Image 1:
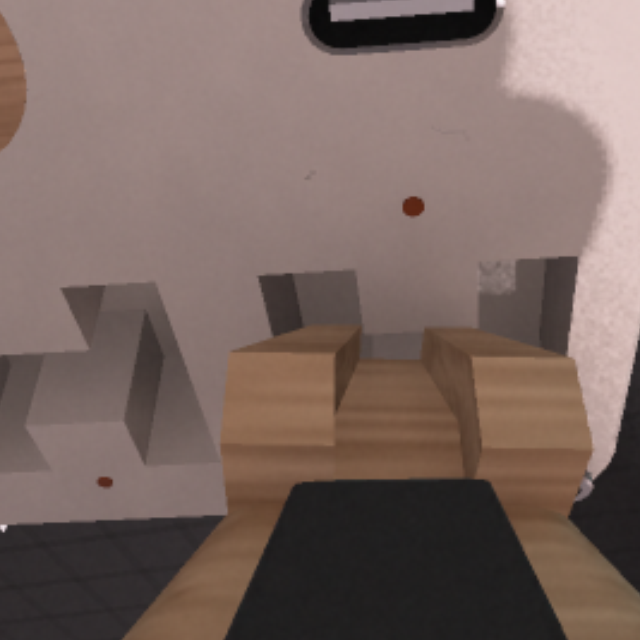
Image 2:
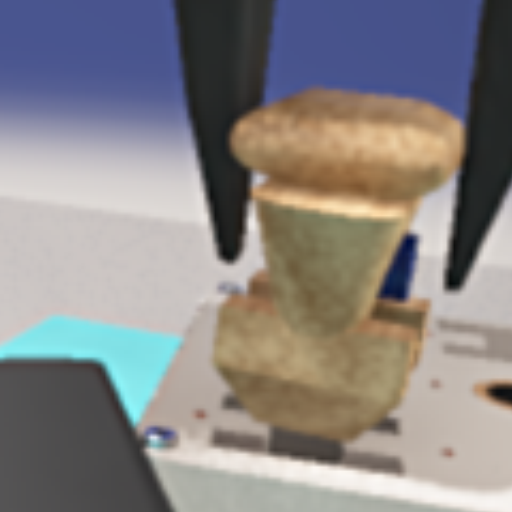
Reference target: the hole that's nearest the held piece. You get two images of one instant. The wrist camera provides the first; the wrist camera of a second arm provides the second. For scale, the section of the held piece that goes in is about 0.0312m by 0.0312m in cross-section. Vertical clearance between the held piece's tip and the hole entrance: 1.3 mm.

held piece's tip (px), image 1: (388, 379)
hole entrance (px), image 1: (422, 370)
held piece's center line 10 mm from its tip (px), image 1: (391, 451)
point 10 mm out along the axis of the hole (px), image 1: (426, 442)
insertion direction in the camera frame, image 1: [0.00, -0.80, 0.60]
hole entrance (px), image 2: (306, 431)
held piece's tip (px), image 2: (310, 418)
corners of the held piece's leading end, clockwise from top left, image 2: (274, 395), (365, 415), (351, 443), (254, 421)
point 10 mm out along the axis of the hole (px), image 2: (313, 377)
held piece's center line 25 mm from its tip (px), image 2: (332, 283)
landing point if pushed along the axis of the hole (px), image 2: (310, 425)
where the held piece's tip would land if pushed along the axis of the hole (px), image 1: (387, 369)
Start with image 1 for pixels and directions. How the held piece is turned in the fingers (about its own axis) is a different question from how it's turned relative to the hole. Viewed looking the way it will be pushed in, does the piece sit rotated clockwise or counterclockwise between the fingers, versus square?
clockwise
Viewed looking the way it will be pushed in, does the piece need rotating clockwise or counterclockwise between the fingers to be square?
counterclockwise
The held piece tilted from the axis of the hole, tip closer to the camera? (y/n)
no
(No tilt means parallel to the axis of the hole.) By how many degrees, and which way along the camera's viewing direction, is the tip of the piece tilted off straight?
2° away from the camera
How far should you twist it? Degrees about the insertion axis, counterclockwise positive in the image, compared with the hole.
+8
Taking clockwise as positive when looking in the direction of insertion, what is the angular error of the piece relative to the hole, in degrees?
8°
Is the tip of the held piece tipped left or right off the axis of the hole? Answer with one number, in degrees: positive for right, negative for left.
-1
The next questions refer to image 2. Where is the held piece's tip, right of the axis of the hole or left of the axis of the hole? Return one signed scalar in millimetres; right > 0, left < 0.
0.4
